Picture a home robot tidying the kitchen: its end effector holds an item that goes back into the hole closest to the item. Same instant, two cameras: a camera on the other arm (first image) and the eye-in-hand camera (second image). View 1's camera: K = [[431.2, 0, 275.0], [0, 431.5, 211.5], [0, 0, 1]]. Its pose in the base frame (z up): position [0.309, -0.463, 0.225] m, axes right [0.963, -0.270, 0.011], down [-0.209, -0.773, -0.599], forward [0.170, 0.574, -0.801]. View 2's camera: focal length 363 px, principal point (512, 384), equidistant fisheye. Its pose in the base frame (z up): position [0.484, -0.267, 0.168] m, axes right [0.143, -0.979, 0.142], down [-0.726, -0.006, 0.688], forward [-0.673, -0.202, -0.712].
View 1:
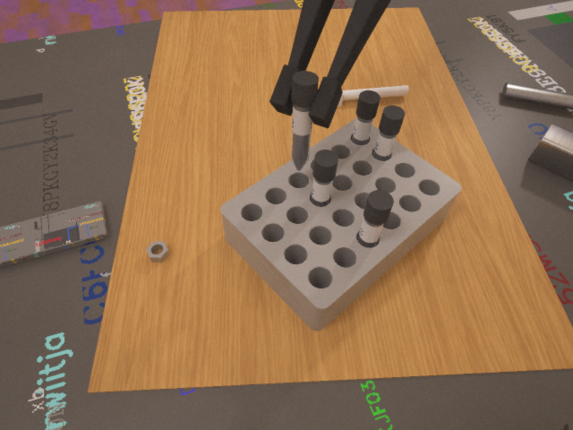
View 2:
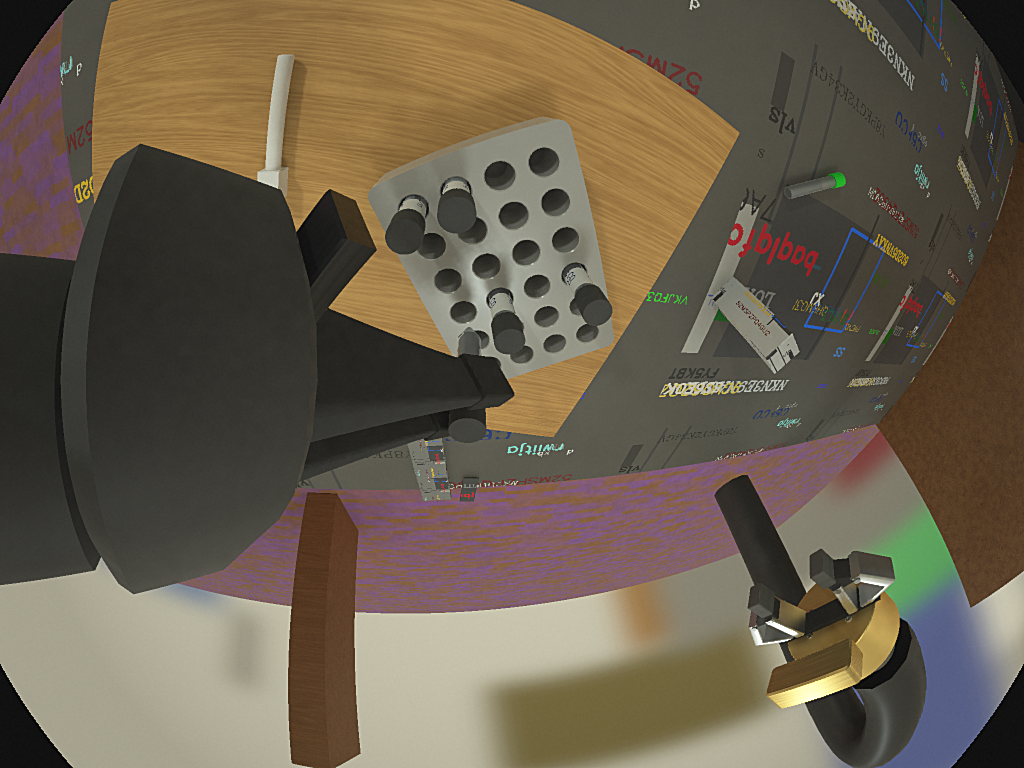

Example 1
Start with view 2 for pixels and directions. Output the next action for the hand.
Tilt the item's tail end 3.7° right, pivoting on its tip. Move the item 2.4 mm left and 2.0 mm closer to the camera. Then push it straight in.
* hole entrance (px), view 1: (298, 179)
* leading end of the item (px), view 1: (298, 170)
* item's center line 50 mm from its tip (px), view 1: (303, 106)
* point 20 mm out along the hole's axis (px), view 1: (300, 159)
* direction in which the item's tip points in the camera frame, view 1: [-0.01, 0.65, 0.76]
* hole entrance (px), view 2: (463, 312)
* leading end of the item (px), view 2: (469, 329)
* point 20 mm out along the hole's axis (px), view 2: (464, 334)
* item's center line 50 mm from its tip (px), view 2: (467, 397)
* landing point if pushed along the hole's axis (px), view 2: (468, 315)
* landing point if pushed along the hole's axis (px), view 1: (297, 183)
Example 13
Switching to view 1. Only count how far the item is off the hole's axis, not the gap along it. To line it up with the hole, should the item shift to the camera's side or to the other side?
the other side
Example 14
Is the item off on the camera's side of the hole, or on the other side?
the camera's side
